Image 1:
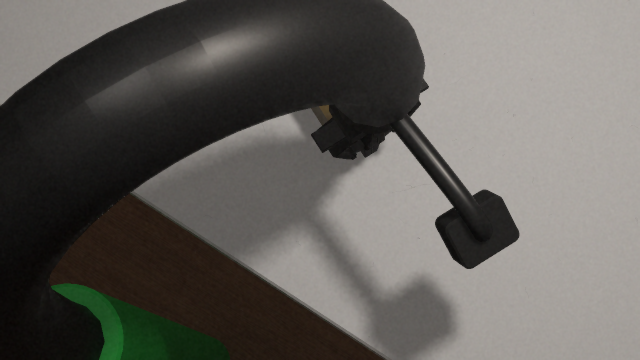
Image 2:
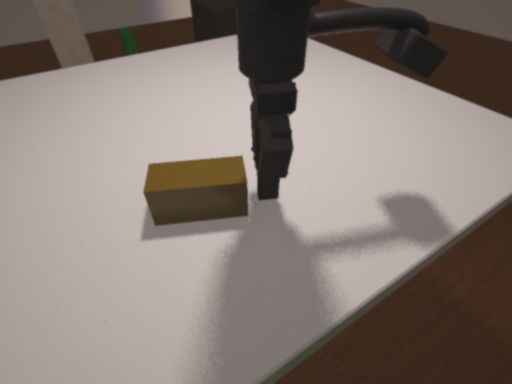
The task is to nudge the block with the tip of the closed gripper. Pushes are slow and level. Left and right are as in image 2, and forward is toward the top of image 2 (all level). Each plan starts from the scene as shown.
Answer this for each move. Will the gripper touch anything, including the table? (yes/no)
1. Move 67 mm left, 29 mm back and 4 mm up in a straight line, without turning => yes
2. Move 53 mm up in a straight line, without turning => no
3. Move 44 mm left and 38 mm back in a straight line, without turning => yes
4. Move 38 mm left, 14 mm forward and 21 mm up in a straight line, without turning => yes
